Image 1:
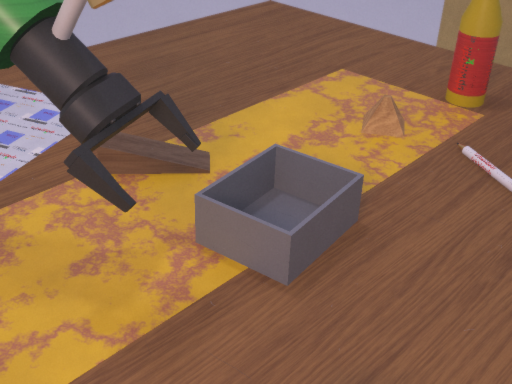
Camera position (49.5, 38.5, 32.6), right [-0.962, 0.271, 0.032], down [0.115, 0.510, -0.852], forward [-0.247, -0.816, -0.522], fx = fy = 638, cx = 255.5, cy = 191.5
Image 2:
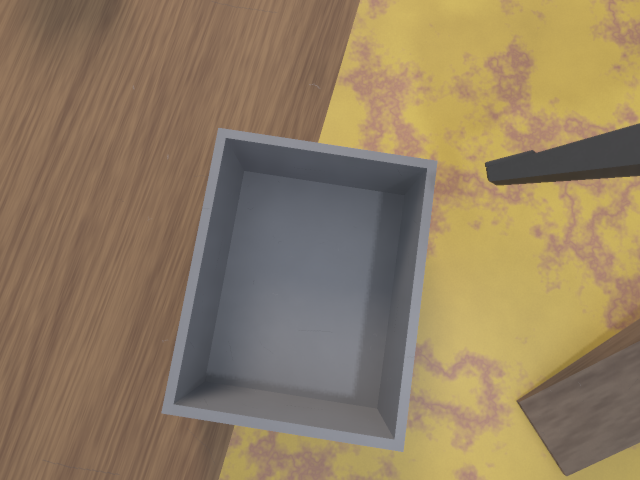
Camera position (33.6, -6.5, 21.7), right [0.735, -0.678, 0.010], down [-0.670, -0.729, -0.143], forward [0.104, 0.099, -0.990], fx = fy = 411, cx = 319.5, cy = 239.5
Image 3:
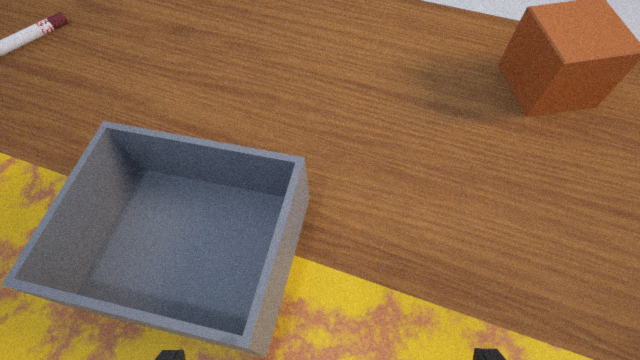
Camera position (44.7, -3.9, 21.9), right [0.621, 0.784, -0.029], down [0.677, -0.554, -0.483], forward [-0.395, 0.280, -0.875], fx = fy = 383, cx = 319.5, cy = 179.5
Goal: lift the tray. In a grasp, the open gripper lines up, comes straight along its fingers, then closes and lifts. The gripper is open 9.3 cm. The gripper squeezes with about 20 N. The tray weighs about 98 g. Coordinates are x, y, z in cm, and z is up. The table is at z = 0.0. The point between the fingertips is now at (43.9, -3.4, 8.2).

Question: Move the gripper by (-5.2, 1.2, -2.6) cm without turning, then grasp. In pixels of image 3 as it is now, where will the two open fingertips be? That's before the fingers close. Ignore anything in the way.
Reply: (172, 244) and (380, 242)

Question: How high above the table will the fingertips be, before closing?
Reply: 5.6 cm

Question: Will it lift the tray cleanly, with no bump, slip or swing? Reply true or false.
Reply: false
